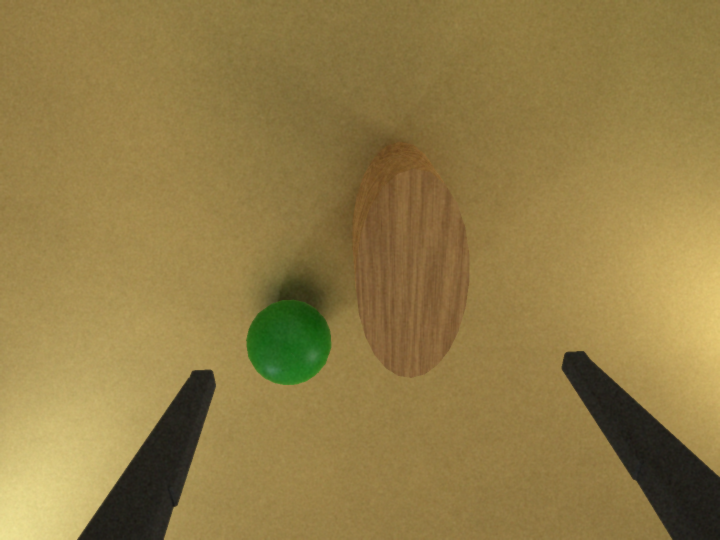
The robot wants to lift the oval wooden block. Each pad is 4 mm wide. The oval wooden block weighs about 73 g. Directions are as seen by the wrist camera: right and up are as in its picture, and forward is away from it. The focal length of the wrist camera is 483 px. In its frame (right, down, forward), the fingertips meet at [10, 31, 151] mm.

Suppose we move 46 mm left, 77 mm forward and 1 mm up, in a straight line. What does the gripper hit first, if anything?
The oval wooden block

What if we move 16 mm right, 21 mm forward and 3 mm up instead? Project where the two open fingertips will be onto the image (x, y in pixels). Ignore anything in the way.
[278, 356] and [581, 341]
